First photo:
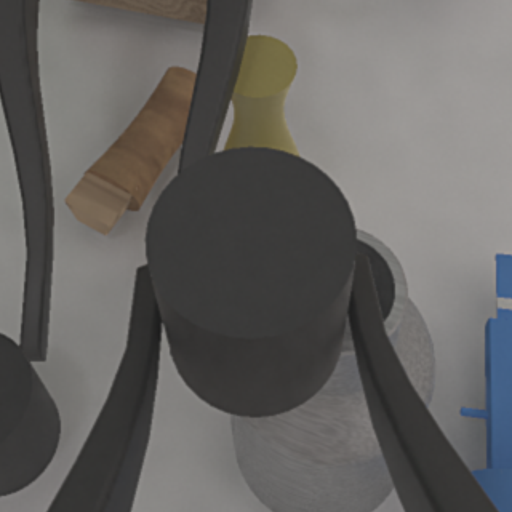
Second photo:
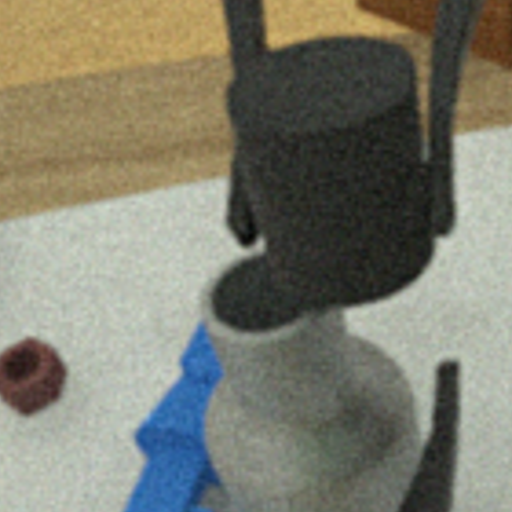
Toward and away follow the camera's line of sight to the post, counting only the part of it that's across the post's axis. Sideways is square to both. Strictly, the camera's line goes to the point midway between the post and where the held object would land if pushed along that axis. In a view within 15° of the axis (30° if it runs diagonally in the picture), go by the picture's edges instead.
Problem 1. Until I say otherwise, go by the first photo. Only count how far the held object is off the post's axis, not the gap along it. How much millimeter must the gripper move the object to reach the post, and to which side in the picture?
12.2 mm to the right
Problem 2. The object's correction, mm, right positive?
12.2 mm
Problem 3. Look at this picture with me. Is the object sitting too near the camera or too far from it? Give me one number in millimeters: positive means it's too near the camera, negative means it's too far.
+8.2 mm
